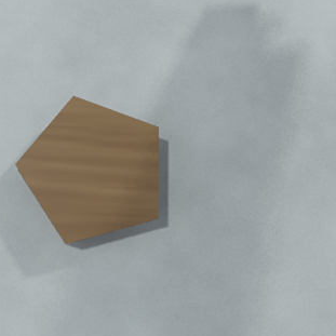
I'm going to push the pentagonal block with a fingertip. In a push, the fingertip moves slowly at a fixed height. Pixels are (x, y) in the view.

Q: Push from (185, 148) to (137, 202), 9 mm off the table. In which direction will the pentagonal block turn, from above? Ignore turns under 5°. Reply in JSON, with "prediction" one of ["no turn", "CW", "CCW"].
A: {"prediction": "CW"}
